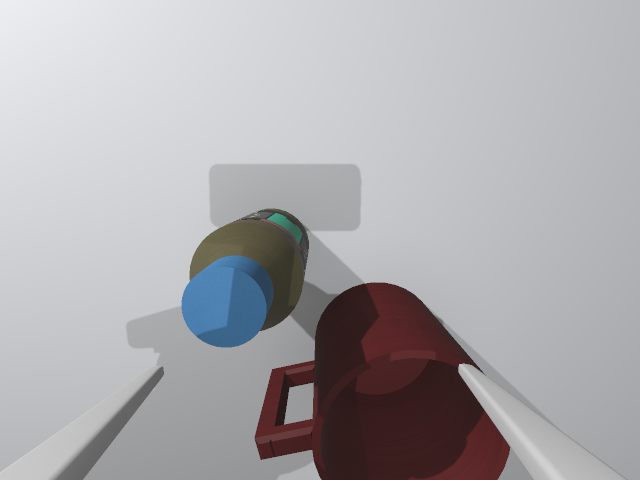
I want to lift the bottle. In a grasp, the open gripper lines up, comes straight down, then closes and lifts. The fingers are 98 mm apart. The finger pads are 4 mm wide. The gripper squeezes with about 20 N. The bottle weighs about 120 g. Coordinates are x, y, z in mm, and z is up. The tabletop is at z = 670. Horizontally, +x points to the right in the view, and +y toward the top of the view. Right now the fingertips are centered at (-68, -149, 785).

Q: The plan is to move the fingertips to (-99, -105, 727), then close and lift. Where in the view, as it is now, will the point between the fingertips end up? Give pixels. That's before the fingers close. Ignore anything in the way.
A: (247, 218)

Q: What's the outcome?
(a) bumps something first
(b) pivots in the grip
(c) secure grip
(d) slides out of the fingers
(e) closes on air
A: d

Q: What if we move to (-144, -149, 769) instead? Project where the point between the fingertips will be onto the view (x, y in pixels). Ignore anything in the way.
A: (109, 347)

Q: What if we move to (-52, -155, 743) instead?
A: (348, 330)

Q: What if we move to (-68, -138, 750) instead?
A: (313, 300)

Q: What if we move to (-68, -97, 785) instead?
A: (310, 212)

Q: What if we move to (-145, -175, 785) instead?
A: (85, 437)

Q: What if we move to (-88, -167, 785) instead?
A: (252, 418)
